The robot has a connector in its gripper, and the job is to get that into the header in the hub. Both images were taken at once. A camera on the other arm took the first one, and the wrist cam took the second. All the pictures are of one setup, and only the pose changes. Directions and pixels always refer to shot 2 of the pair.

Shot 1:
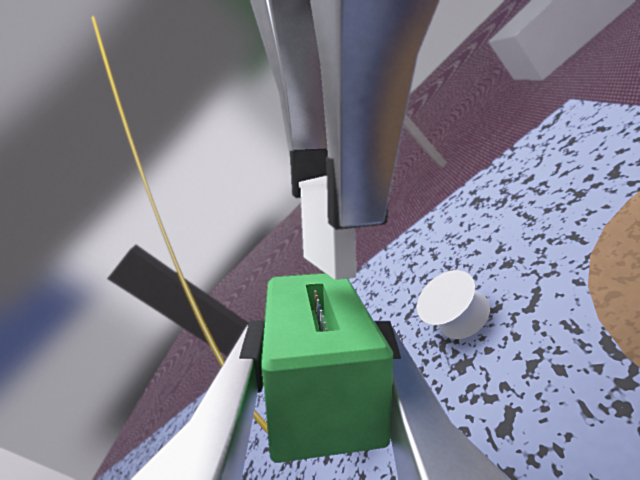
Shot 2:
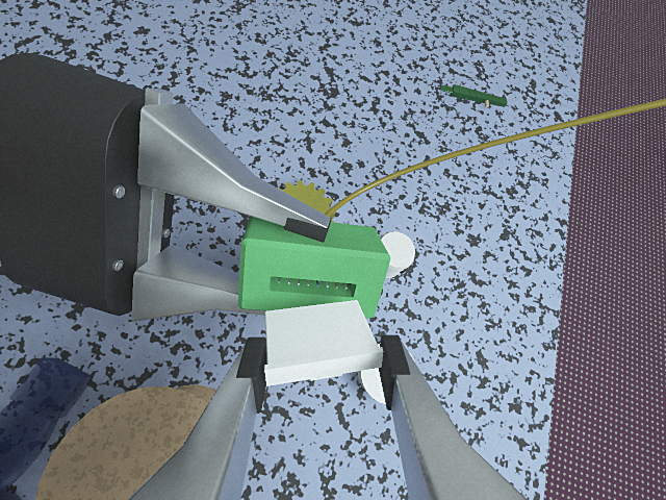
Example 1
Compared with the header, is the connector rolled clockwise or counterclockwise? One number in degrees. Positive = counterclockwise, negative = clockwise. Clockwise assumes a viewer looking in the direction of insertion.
10
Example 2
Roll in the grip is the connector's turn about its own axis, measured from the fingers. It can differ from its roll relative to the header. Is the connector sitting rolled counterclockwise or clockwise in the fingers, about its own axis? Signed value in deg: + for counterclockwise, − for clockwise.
0
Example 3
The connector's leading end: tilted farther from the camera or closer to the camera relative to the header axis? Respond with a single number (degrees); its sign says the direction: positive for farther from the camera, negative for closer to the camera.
-1
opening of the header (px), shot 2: (313, 287)

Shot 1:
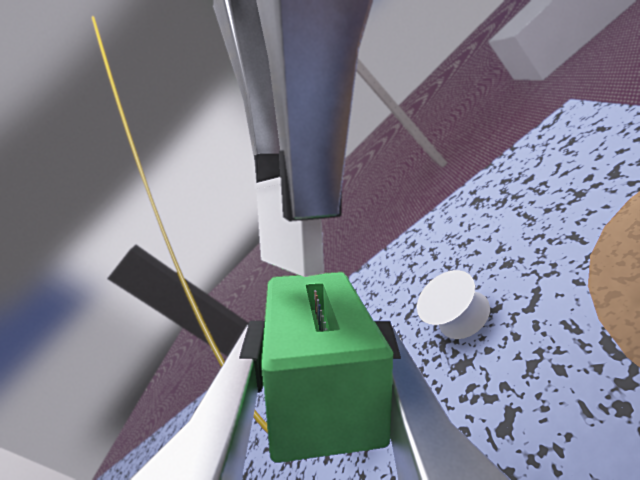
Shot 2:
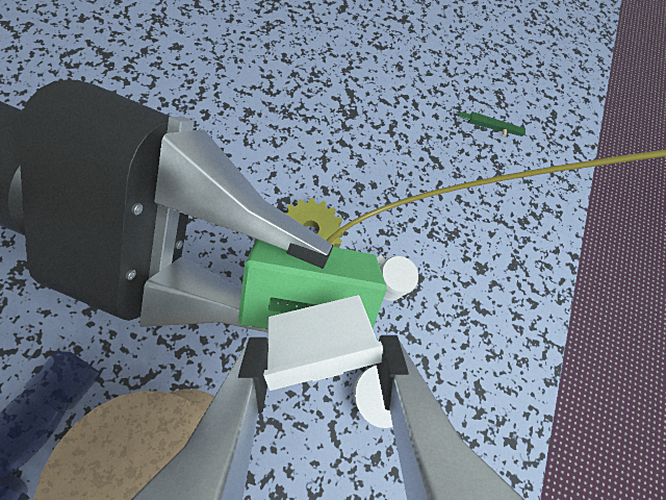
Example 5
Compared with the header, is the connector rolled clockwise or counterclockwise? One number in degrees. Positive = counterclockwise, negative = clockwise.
23
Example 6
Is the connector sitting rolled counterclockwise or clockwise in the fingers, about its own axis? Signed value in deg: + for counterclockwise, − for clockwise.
10
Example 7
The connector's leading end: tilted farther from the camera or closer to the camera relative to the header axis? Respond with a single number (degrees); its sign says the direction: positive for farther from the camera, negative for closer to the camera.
-1
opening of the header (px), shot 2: (310, 310)

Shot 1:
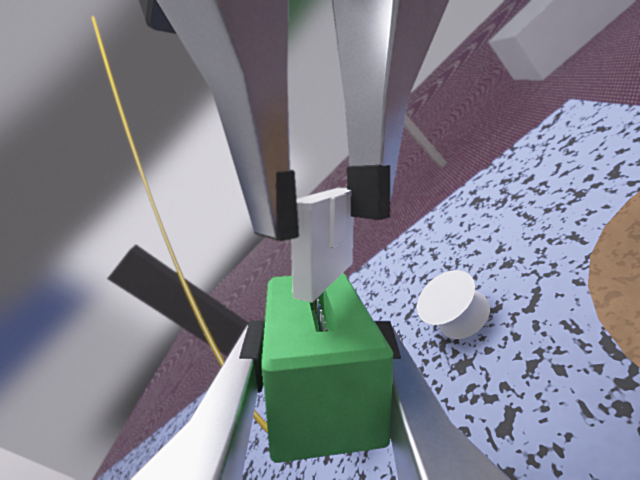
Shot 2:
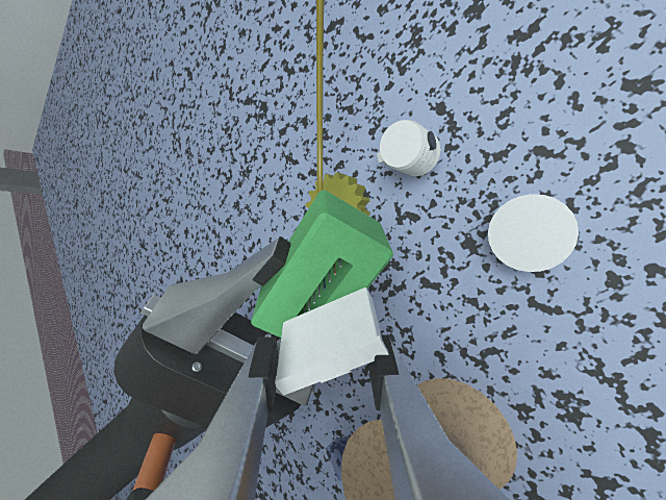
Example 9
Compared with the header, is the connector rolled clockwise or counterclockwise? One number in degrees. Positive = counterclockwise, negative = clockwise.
-31
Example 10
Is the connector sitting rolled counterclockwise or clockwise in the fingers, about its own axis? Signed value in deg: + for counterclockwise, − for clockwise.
27
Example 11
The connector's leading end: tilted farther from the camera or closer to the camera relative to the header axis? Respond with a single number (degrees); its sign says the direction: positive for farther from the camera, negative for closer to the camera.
-2
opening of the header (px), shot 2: (321, 294)

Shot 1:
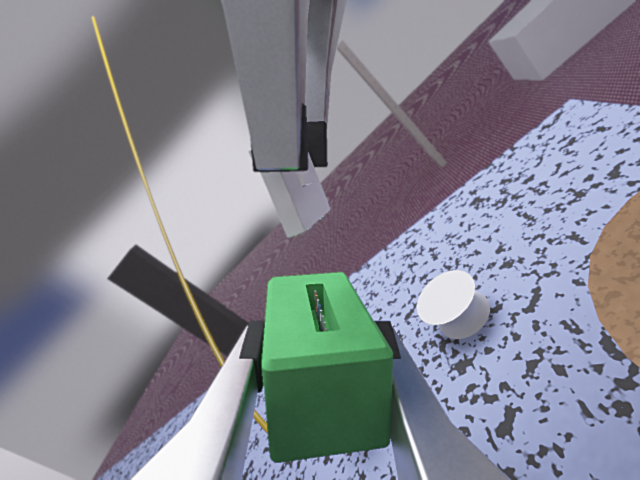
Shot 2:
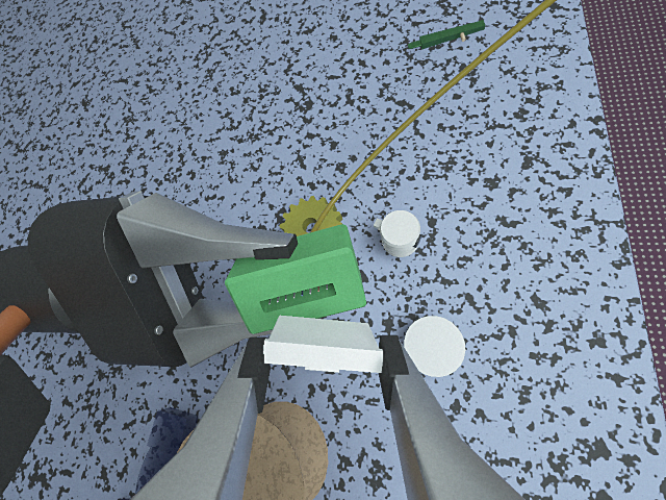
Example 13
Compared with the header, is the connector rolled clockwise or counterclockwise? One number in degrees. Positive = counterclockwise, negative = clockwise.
-22
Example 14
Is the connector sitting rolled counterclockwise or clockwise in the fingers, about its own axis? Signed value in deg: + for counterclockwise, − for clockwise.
-6
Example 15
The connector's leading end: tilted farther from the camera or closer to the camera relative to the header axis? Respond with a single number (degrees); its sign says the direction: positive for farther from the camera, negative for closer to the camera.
20
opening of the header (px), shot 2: (297, 298)

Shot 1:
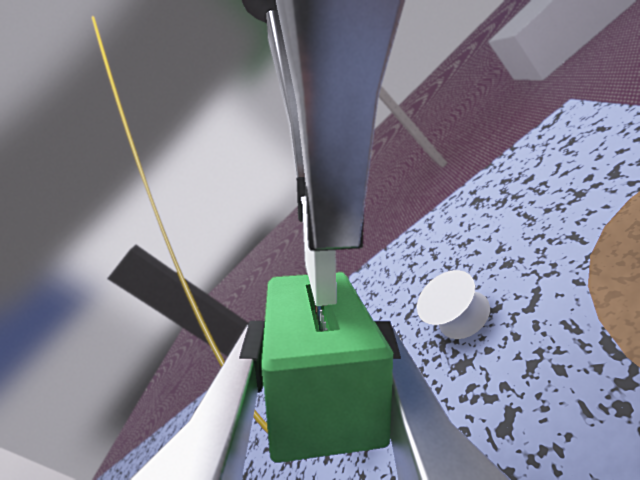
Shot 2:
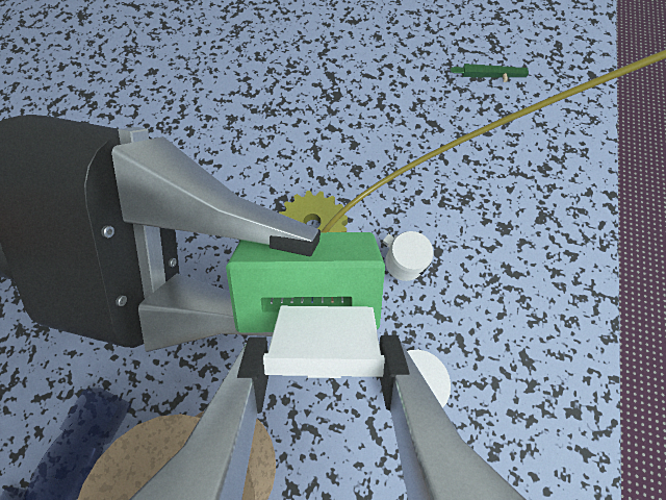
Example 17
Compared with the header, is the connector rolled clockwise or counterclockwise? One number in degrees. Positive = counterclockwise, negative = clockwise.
0
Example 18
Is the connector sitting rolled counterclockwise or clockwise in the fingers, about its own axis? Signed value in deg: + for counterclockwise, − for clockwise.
0
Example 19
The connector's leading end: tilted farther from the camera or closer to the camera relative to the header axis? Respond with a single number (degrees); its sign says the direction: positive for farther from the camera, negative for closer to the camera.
1
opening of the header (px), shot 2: (307, 304)

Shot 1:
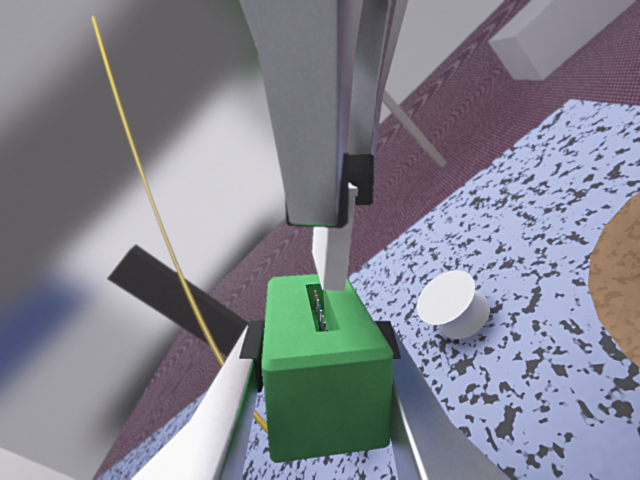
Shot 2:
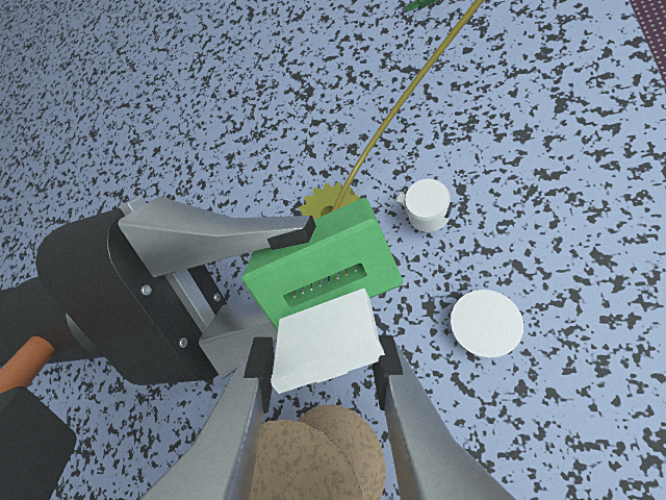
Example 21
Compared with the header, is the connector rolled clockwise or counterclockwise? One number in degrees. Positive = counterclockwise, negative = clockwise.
-2
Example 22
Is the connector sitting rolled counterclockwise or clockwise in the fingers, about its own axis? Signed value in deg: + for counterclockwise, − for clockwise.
24
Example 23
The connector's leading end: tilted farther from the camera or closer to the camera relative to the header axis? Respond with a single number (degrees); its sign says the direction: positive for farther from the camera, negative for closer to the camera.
-6
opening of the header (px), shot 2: (324, 285)
